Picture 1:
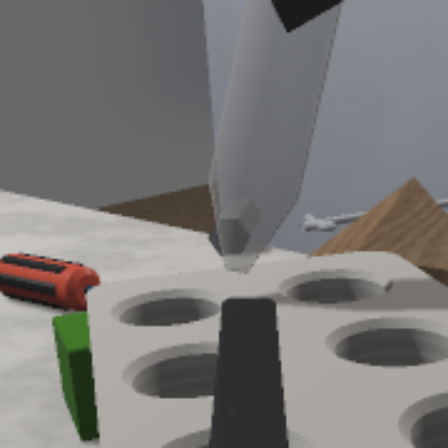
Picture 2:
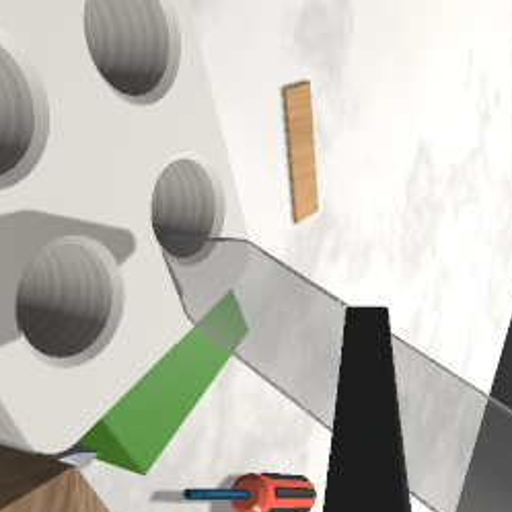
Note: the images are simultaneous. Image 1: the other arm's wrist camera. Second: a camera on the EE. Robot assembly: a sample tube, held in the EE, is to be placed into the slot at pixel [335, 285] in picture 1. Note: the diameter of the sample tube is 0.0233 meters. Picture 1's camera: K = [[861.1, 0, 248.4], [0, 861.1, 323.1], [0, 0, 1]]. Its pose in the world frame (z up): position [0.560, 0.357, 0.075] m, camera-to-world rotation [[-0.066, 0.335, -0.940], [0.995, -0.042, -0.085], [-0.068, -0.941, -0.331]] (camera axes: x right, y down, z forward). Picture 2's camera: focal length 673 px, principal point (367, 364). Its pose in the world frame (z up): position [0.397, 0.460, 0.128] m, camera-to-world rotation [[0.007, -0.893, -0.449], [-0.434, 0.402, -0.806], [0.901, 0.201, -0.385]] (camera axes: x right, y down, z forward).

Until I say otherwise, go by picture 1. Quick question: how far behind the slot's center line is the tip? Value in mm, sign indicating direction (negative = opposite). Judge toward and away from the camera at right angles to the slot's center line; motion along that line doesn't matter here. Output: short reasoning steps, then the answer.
Picture 1: tip at (235, 270), slot at (335, 285)
Picture 2: tip at (171, 246), slot at (74, 302)
Let g be the gap along the axis, d the offset away from picture 1's camera, and s the offset to the right in picture 1
s ≈ -25.5 mm
In picture 1 it looks 4.7 mm out along the axis: 0.96 g + 0.29 d + 0.02 s = 4.7
In picture 2 it looks -18.8 mm across the axis (down is positive): 0.85 d + 0.53 s = -18.8
Solving: g = 7.3 mm, d = -6.2 mm
So: -6.2

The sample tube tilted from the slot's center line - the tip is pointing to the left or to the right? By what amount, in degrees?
16 degrees left

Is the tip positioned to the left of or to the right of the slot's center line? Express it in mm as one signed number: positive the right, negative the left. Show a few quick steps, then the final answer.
Tip at (235, 270), slot at (335, 285)
Gap along the axis ≈ 7.3 mm
Pushed straight in, it lands at (238, 297)
Its miss has a component of 97.6 px to the left
Scale that way ≈ 3.82 px/mm
Offset = 97.6 / 3.82 = 25.5 mm
So: -25.5

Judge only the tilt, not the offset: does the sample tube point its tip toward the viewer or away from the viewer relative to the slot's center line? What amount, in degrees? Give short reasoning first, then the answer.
If it were straight, the sample tube would be seen about 74° from end-on
It's seen about 87° from end-on
Its back end leans 87 - 74 = 13° away from the viewer, so its tip points toward the viewer
So: 13 degrees toward
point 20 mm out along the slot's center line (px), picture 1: (332, 210)
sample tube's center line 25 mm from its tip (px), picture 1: (256, 174)
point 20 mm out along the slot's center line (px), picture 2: (143, 318)
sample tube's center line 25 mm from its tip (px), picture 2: (235, 292)
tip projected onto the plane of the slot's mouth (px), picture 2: (148, 242)

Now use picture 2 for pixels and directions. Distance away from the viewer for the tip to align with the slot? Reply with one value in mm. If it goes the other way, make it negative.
-19.8

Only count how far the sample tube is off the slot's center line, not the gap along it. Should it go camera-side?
Yes.
